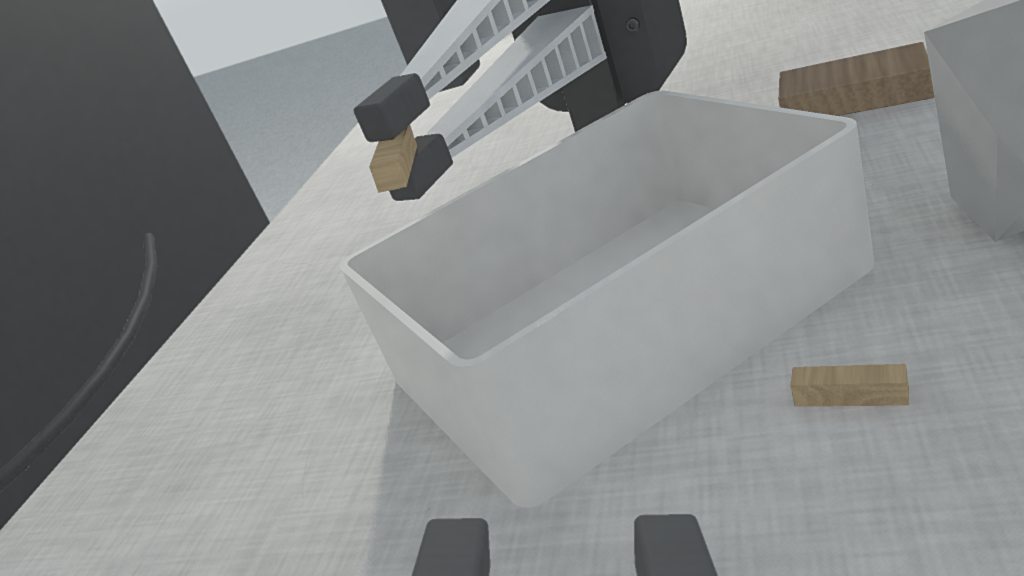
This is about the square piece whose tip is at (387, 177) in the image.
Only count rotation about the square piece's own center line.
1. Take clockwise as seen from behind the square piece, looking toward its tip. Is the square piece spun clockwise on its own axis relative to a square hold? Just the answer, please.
No
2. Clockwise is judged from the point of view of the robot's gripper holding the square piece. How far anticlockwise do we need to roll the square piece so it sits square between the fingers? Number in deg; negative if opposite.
-5
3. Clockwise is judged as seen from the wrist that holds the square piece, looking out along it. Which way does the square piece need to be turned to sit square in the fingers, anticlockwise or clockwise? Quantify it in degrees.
Clockwise, 5°
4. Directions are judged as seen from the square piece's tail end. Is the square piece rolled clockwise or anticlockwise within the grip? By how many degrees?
Anticlockwise, 5°
